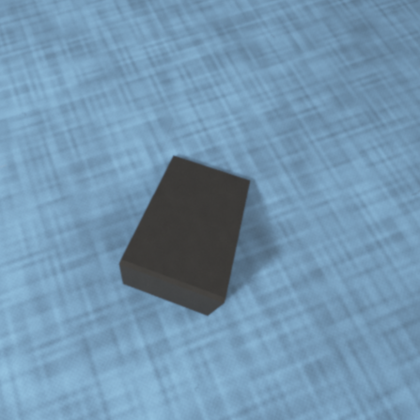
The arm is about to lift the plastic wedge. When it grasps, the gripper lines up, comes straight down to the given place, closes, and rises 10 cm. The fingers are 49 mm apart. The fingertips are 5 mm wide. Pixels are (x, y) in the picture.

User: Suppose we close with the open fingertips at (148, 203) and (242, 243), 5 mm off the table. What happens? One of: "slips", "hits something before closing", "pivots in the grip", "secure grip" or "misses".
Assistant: secure grip
